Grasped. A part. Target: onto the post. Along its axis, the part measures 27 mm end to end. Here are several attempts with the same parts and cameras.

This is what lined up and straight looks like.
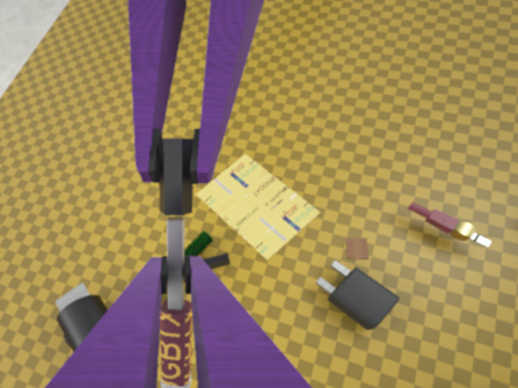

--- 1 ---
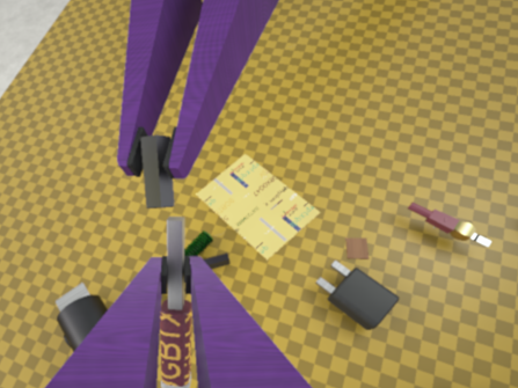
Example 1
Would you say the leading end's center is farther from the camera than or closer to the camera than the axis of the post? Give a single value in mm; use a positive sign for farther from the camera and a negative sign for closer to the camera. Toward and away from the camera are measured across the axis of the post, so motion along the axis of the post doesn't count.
7.2
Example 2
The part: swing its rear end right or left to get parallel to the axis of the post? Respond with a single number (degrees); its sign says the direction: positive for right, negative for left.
3
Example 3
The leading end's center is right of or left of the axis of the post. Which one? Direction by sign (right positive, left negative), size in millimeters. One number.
-6.4
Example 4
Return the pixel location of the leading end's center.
(160, 207)
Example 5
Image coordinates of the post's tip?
(175, 218)
